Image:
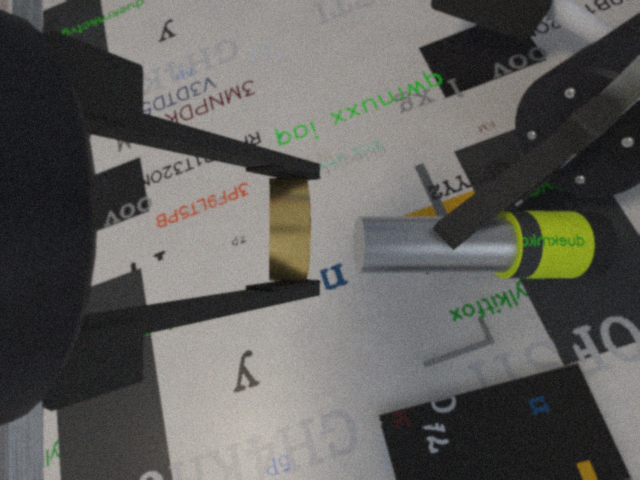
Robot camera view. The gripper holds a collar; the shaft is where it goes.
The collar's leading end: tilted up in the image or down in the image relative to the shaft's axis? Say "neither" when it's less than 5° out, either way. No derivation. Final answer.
neither
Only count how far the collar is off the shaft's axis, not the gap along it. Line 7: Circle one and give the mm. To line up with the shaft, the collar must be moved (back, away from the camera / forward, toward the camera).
Back, away from the camera, 10 mm
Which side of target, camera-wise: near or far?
Near.
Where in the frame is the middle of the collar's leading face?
(305, 229)
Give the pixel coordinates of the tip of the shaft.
(358, 244)
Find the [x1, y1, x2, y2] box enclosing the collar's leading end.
[301, 178, 310, 280]
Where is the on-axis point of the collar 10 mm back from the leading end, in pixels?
(281, 229)
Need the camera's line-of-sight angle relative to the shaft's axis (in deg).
78°
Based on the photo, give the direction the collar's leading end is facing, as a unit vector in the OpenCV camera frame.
[0.99, 0.00, 0.12]
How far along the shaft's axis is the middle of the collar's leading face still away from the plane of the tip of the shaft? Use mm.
24 mm
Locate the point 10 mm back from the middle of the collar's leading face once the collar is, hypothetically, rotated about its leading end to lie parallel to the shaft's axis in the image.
(281, 229)
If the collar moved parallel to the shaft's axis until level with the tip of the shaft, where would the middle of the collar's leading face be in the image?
(363, 229)
